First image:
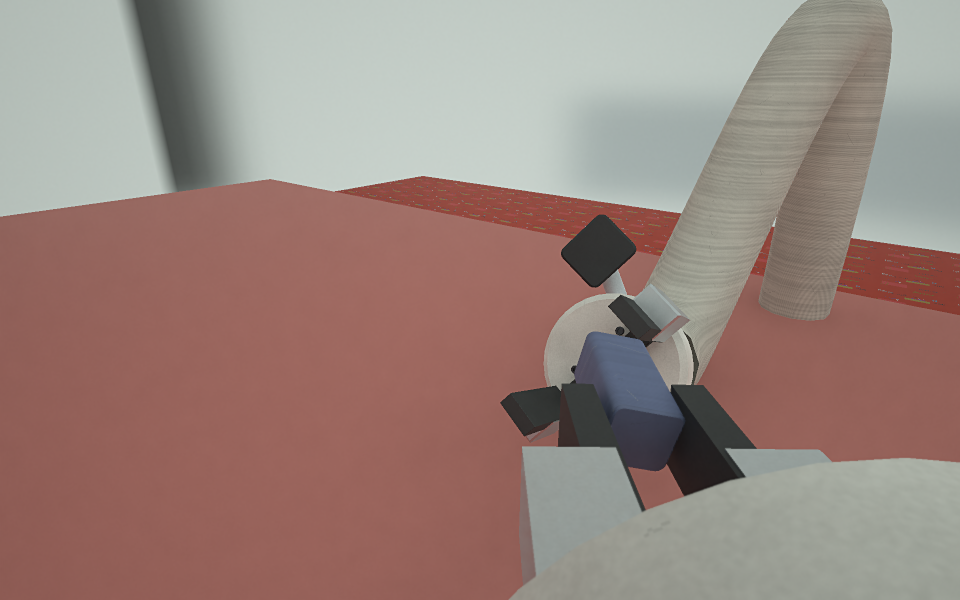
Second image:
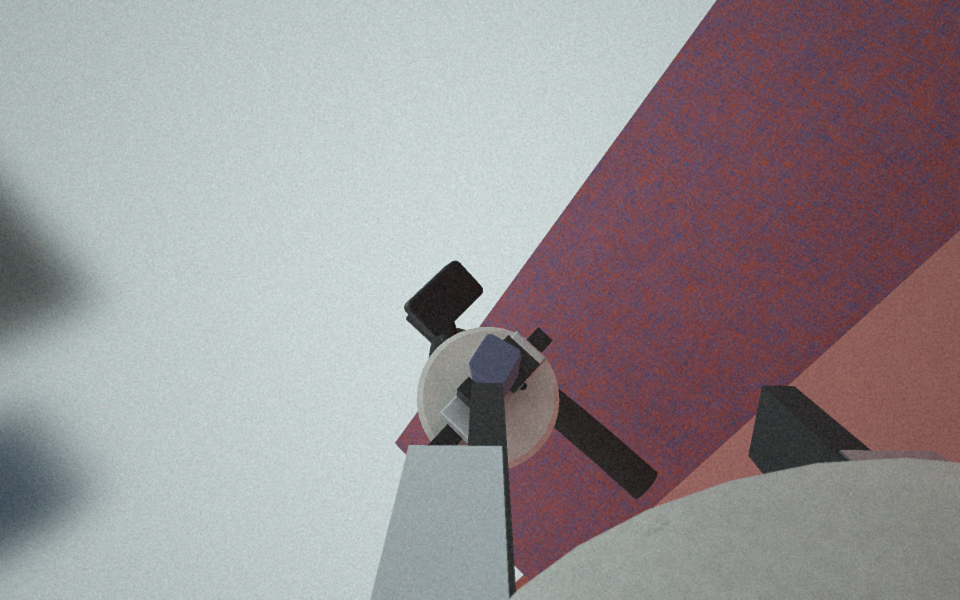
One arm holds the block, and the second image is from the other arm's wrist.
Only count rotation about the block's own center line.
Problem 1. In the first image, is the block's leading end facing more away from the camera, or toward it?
away

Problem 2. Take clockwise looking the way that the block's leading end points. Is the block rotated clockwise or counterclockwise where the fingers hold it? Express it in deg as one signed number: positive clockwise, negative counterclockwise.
11

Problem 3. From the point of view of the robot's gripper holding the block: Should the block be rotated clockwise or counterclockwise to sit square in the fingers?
counterclockwise

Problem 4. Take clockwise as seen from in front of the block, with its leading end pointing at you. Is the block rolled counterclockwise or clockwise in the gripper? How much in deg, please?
counterclockwise, 11°

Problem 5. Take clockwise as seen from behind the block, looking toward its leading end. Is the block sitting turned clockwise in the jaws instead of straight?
yes
